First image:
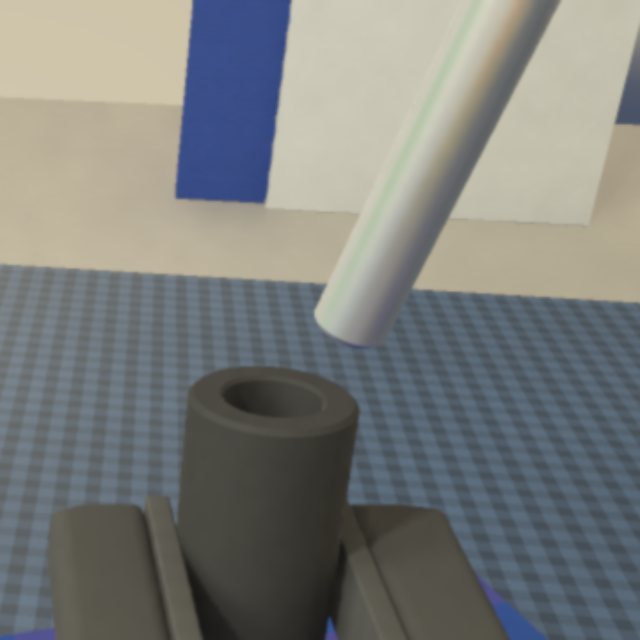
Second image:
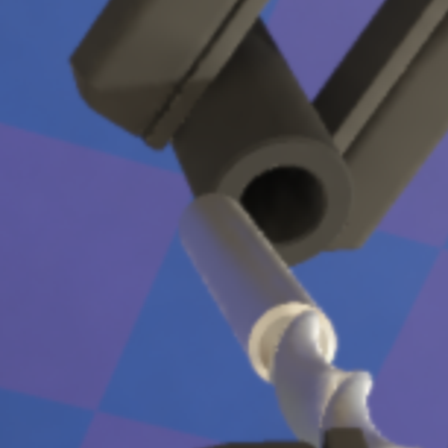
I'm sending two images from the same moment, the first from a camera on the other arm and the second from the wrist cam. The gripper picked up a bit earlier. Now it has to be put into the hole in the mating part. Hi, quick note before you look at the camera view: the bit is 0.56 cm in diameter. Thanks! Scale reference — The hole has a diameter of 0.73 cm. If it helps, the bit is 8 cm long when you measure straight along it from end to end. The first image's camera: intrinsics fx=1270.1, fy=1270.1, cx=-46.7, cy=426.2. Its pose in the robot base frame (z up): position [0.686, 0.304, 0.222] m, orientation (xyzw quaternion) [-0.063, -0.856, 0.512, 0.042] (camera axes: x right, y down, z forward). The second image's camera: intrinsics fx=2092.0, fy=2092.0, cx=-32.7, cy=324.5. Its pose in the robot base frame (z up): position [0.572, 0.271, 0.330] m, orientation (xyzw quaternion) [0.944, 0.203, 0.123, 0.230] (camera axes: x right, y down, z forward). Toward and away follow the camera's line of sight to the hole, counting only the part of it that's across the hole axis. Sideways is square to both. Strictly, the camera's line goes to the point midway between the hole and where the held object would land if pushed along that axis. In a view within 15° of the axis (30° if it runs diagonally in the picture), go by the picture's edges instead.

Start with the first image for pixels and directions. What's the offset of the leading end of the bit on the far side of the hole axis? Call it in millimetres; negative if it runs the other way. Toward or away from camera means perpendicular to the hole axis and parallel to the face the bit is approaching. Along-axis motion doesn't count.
4.9

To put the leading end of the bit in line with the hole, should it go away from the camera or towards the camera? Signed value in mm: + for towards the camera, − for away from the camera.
4.9

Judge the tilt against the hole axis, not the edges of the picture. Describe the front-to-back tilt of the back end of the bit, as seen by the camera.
Leaning toward the camera
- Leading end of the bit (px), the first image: [346, 331]
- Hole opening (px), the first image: [273, 396]
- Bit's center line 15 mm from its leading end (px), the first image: [435, 152]
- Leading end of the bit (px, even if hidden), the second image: [211, 226]
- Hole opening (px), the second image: [281, 206]
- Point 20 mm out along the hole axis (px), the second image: [346, 333]
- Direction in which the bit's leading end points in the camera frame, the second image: [-0.03, -0.26, 0.96]
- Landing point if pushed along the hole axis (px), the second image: [201, 203]
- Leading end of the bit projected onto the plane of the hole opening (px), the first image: [340, 378]

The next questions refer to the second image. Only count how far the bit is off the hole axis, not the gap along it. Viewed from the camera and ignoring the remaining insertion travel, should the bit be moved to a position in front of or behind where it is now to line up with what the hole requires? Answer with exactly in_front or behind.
behind

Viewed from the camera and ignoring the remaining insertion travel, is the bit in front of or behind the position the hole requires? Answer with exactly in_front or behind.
in_front

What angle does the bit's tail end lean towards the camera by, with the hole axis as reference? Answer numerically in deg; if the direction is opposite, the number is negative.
17

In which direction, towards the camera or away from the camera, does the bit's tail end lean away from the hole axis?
Towards

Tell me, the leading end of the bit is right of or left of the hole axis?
Left

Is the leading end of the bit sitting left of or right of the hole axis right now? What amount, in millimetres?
5.8 mm left
